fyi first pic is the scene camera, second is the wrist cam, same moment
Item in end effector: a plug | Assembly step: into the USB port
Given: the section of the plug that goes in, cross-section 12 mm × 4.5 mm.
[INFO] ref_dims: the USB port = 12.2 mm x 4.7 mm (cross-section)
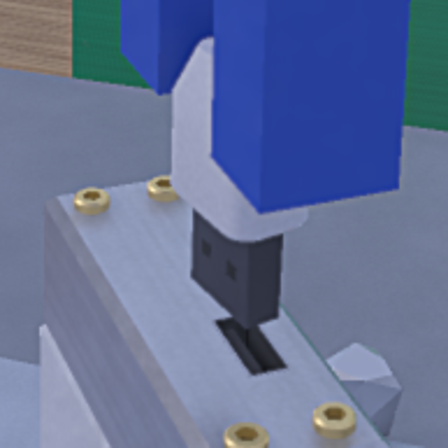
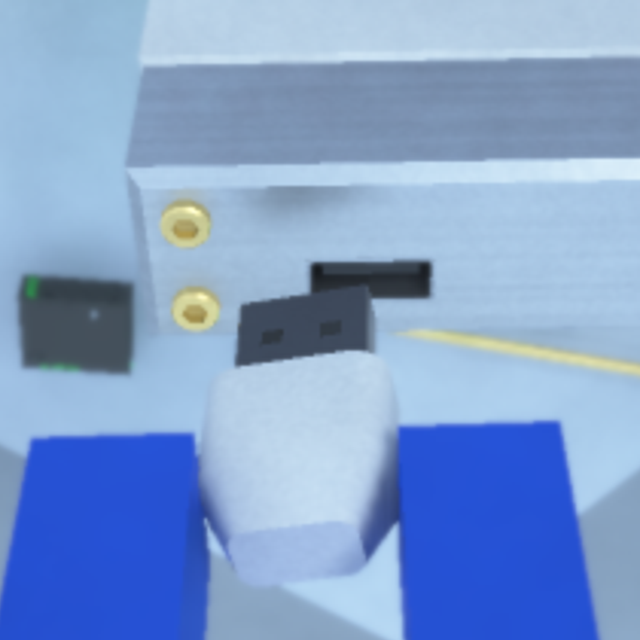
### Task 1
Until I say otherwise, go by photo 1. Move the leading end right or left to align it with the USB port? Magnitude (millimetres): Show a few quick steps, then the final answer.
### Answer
Leading end at (234, 298), USB port at (250, 344)
Gap along the axis ≈ 10.5 mm
Pushed straight in, it lands at (231, 379)
Its miss has a component of 17.6 px left
Scale that way ≈ 8.61 px/mm
Offset = 17.6 / 8.61 = 2.0 mm
So: 2.0 mm right
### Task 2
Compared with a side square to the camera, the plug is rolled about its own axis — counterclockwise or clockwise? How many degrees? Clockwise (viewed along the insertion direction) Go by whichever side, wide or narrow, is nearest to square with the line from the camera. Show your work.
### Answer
Across its leading end, its midline runs from (216, 304) to (251, 293)
Square to the camera, that would run from (214, 298) to (254, 299)
So it's rolled about 33° counterclockwise
So: 33 deg counterclockwise
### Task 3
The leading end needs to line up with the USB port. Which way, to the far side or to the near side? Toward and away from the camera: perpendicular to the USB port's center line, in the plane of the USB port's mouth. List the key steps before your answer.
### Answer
Photo 1: leading end at (234, 298), USB port at (250, 344)
Photo 2: leading end at (308, 311), USB port at (370, 280)
Let g be the gap along the axis, d the offset away from photo 1's camera, and s the offset to the right in photo 1
s ≈ -2.0 mm
In photo 1 it looks 4.8 mm out along the axis: 0.84 g + 0.55 d = 4.8
In photo 2 it looks -5.8 mm across the axis (right is positive): 0.92 d - 0.4 s = -5.8
Solving: g = 10.4 mm, d = -7.2 mm
So: Far side
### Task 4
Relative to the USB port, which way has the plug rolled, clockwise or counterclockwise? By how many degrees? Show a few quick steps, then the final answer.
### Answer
Across its leading end, its midline runs from (216, 304) to (251, 293)
Matched to the USB port, that would run from (215, 302) to (252, 295)
So it's rolled about 10° counterclockwise
So: 10 deg counterclockwise
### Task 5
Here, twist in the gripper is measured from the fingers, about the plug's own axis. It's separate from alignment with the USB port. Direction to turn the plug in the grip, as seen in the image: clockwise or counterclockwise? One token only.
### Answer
clockwise
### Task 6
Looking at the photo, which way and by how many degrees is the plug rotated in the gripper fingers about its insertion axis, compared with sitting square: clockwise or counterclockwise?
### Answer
counterclockwise, 10°
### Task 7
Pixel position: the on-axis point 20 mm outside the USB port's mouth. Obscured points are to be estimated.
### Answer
(255, 192)
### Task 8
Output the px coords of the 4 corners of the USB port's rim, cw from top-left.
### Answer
(213, 320), (249, 313), (289, 368), (251, 376)
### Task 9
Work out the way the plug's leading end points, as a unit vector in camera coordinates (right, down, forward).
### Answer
[-0.05, 0.94, 0.34]
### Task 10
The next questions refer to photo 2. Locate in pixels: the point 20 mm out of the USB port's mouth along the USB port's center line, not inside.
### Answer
(374, 417)
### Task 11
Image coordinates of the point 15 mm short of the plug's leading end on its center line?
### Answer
(303, 422)
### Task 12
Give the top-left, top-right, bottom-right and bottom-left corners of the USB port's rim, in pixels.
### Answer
(308, 262), (432, 260), (431, 297), (310, 299)
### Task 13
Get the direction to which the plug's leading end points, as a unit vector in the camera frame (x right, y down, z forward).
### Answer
[0.00, -0.68, 0.73]
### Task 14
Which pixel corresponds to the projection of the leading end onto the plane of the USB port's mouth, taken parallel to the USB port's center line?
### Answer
(309, 243)
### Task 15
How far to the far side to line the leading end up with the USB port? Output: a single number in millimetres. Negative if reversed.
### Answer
4.6
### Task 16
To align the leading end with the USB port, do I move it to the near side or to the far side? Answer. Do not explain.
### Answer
Far side
